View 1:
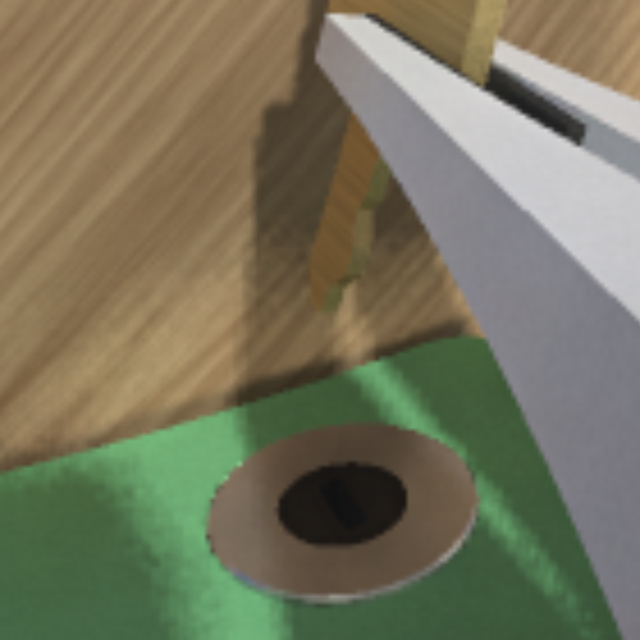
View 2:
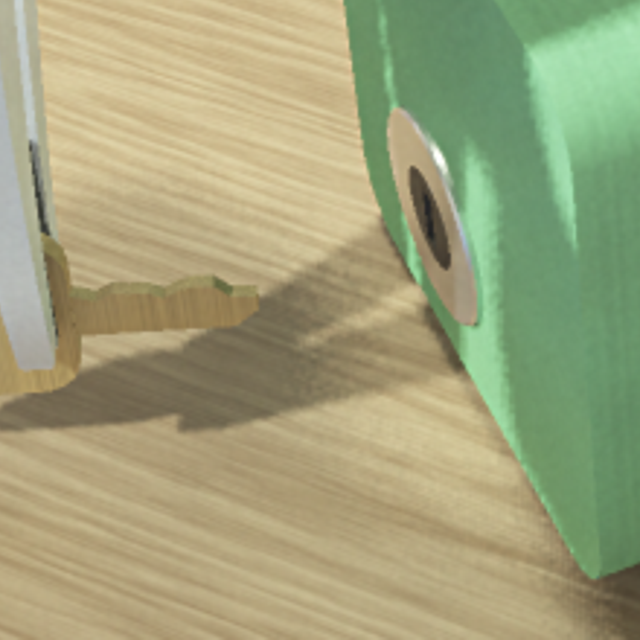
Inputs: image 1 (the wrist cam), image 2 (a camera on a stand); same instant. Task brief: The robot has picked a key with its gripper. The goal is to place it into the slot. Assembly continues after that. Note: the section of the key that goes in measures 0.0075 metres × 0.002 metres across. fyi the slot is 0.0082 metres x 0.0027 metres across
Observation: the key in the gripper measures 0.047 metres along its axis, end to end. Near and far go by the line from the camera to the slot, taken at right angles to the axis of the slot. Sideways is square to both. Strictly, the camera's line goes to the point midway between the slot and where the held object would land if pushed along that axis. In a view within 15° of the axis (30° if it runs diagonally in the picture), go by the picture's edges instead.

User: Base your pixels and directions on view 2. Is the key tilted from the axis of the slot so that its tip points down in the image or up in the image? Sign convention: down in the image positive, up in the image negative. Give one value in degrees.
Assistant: 16
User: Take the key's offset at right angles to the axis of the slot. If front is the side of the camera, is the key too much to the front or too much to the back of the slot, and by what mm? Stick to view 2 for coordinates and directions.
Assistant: Too much to the back, 2.0 mm.
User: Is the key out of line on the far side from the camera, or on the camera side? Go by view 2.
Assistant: On the far side from the camera, 2.0 mm.
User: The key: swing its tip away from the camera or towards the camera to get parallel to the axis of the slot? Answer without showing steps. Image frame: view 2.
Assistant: Away
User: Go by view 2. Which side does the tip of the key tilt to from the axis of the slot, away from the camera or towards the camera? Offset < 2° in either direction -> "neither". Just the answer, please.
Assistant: Towards
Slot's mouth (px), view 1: (342, 503)
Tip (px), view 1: (324, 307)
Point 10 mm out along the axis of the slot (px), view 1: (341, 428)
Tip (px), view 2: (257, 296)
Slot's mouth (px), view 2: (429, 218)
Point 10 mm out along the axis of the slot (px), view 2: (353, 244)
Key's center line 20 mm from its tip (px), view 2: (93, 307)
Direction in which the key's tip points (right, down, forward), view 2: [1.00, -0.06, 0.00]
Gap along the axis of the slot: 22.9 mm
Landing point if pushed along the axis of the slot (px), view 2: (432, 235)
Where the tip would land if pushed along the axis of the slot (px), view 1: (330, 488)
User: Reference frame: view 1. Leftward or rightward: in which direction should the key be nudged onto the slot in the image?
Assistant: Rightward
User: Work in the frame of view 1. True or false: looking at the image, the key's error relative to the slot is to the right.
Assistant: False
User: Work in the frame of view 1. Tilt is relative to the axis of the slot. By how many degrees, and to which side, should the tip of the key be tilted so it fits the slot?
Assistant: 20° to the right
